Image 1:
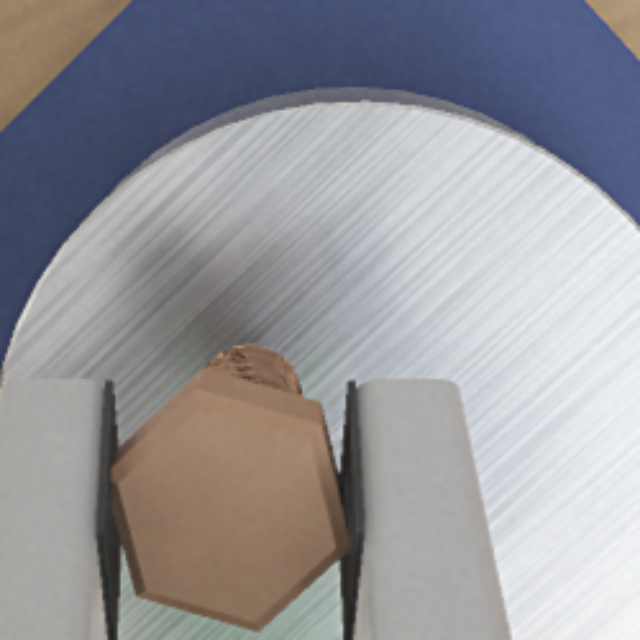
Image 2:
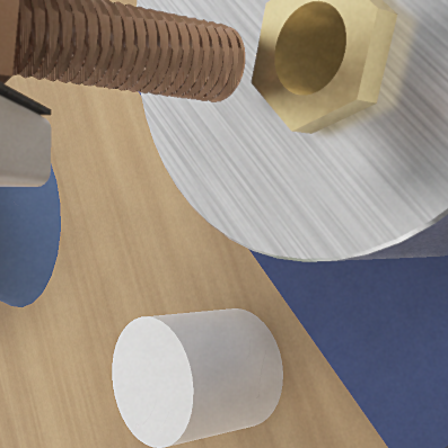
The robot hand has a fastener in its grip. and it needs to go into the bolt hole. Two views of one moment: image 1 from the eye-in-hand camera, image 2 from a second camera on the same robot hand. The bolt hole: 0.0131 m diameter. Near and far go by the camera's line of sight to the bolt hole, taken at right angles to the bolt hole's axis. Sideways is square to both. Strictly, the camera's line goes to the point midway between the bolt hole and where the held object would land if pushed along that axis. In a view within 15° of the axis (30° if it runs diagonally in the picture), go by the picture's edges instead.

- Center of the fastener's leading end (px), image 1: (250, 394)
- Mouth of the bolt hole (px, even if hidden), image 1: (248, 515)
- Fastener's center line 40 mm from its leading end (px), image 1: (232, 485)
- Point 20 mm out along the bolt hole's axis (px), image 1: (242, 575)
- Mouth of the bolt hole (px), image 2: (308, 48)
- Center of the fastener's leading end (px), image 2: (221, 64)
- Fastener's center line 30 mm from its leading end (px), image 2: (51, 35)
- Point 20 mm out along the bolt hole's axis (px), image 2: (205, 24)
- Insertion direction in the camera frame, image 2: [0.78, -0.03, 0.63]
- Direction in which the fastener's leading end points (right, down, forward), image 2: [0.80, -0.04, 0.60]
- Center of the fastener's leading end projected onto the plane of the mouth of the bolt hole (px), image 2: (234, 66)
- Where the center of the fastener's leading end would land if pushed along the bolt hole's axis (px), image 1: (251, 388)
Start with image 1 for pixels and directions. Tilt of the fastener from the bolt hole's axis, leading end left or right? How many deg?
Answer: Right, 1°
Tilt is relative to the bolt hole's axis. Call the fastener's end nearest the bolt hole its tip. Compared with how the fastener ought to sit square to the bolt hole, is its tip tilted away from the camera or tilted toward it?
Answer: Away from the camera
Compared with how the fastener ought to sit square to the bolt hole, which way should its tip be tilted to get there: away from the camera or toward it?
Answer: Toward it
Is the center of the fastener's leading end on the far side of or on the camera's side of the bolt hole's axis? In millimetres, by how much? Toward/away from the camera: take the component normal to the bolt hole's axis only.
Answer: Camera's side, 15 mm
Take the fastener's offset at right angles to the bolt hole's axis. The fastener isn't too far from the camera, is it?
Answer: No, it isn't.
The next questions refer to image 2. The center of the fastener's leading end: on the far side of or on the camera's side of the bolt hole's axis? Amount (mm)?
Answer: Far side, 14 mm
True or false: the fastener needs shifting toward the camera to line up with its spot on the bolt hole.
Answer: True
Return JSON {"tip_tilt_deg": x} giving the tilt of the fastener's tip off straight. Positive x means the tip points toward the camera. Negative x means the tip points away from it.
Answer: {"tip_tilt_deg": 2}
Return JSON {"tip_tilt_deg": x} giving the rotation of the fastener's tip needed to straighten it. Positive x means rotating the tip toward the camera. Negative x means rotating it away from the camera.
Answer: {"tip_tilt_deg": -2}
